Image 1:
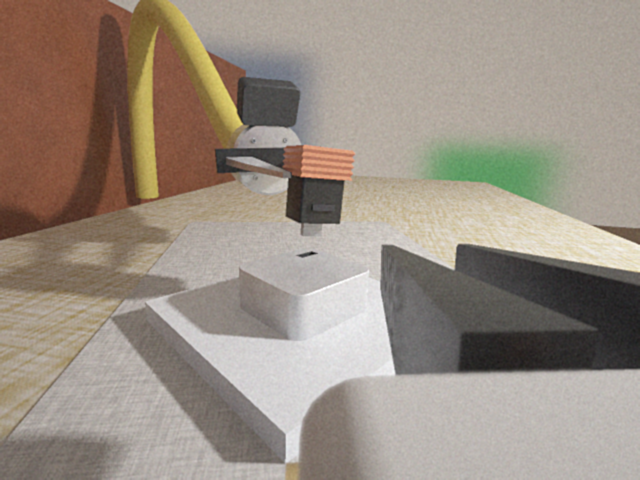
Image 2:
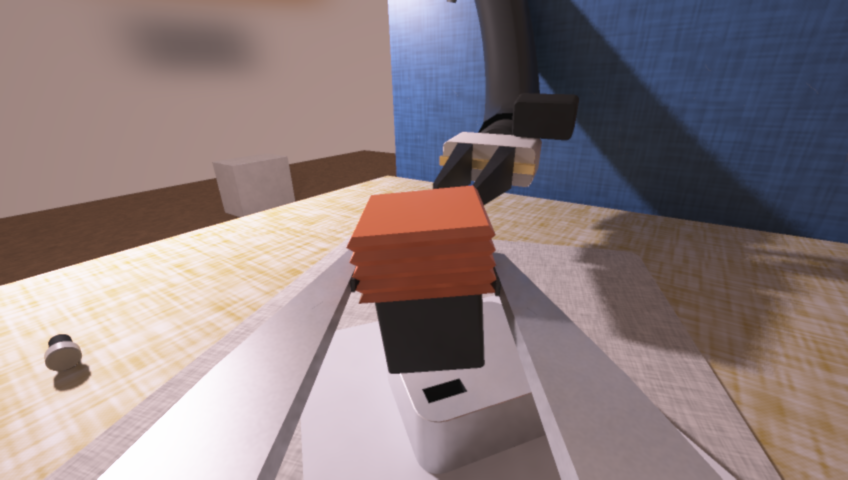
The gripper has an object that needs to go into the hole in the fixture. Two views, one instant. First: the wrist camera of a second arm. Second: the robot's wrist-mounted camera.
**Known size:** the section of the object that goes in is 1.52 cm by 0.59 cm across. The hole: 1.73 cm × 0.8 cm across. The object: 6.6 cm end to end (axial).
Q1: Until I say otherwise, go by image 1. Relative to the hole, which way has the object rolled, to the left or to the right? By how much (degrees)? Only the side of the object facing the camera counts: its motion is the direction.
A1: 20° left

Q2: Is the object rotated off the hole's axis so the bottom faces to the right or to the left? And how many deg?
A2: 3° left

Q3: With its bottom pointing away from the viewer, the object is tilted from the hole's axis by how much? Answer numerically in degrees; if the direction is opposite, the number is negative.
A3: -4

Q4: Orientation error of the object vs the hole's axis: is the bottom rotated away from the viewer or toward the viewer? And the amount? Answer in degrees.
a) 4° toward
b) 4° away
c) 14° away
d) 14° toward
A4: a

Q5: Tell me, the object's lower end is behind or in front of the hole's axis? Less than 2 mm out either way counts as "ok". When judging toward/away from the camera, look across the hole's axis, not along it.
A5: ok

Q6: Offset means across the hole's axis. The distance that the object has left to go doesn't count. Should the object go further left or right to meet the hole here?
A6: left

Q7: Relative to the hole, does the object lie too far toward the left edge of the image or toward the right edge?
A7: It lies too far toward the right edge.

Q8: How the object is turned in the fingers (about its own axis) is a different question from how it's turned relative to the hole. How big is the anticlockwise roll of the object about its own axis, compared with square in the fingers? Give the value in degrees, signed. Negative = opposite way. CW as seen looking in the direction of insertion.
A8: 1
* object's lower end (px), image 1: [310, 235]
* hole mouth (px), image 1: [307, 254]
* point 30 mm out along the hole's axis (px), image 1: [308, 216]
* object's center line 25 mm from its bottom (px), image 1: [313, 203]
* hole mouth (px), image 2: [444, 390]
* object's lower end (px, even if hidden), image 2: [438, 363]
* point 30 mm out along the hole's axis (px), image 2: [445, 331]
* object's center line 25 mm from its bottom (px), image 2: [432, 312]
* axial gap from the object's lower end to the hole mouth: 14.7 mm
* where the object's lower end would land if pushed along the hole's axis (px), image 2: [438, 391]
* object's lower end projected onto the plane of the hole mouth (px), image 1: [310, 253]
